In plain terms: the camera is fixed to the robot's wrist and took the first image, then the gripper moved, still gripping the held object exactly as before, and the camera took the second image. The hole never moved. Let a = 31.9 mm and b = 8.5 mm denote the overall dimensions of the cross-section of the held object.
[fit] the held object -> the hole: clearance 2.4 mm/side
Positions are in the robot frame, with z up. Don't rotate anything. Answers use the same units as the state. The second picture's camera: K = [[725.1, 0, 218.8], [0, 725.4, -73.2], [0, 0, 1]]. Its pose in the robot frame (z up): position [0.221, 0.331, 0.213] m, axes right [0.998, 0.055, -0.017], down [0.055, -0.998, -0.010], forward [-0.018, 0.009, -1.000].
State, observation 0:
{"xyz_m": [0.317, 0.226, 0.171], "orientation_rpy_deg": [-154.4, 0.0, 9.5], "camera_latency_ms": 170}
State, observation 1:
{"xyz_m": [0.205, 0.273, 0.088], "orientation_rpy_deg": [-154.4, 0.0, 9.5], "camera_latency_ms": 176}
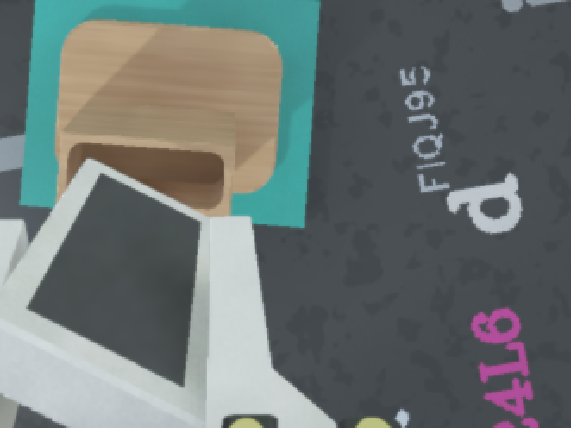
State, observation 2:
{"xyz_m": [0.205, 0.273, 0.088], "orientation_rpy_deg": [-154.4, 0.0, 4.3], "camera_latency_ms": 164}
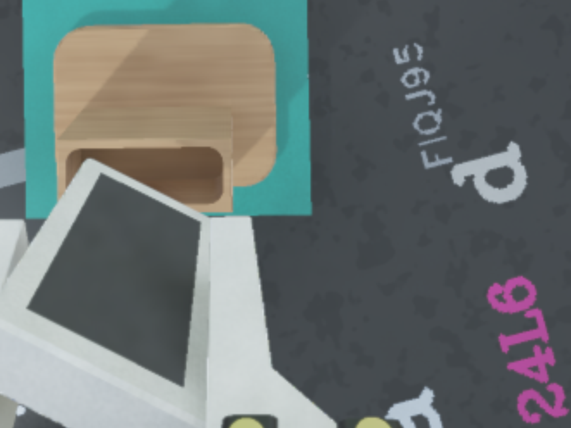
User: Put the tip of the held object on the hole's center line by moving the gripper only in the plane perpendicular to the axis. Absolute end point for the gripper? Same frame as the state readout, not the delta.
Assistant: [0.203, 0.275, 0.088]

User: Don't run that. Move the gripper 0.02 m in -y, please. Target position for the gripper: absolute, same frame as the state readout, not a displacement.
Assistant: [0.205, 0.253, 0.088]

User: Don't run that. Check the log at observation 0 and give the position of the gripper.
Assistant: [0.317, 0.226, 0.171]
